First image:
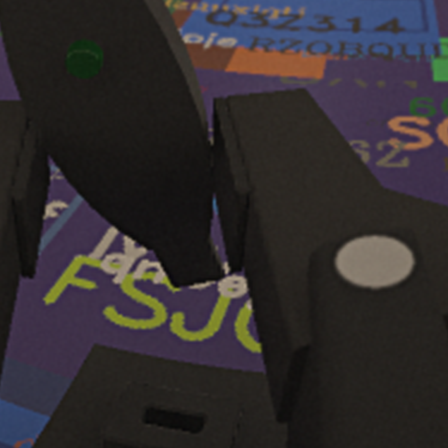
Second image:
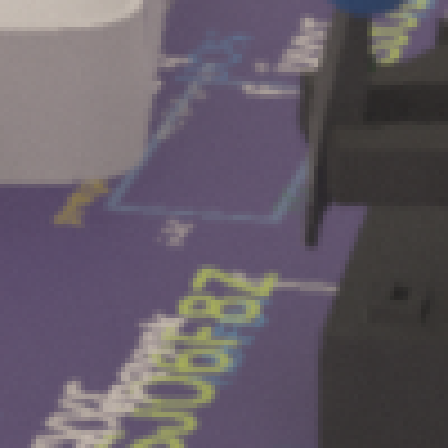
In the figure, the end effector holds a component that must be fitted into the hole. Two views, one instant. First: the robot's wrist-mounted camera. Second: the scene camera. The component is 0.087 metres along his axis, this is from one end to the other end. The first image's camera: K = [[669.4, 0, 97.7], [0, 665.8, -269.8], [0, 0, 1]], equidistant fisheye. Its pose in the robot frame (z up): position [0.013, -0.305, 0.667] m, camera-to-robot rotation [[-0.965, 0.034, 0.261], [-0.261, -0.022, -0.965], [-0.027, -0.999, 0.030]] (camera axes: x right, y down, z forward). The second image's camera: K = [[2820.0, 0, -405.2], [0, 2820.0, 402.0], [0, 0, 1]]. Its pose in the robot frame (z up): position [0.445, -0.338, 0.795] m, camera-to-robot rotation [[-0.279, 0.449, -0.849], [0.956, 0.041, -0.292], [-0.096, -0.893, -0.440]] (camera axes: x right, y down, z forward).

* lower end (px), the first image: [198, 277]
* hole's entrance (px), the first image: [173, 418]
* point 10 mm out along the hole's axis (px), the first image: [177, 368]
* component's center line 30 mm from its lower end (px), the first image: [107, 81]
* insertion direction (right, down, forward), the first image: [0.03, 1.00, -0.03]
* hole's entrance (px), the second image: [399, 291]
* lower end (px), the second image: [308, 236]
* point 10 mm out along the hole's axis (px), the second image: [401, 233]
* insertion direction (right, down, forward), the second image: [0.10, 0.89, 0.44]
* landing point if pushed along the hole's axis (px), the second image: [308, 289]
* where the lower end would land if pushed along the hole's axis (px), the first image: [195, 327]
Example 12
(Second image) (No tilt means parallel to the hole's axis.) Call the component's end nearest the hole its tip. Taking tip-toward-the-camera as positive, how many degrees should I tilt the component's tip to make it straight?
16 degrees
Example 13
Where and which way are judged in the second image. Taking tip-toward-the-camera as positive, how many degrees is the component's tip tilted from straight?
-16 degrees
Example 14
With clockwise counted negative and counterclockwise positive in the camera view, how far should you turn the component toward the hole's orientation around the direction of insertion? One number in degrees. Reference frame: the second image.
-14°
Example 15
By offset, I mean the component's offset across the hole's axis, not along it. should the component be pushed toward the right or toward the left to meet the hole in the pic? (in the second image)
toward the right
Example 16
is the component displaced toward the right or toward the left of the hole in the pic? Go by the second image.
toward the left
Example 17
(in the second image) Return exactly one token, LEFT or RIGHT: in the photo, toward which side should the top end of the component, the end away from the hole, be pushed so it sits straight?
LEFT
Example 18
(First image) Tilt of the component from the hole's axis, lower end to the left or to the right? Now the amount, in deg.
right, 17°
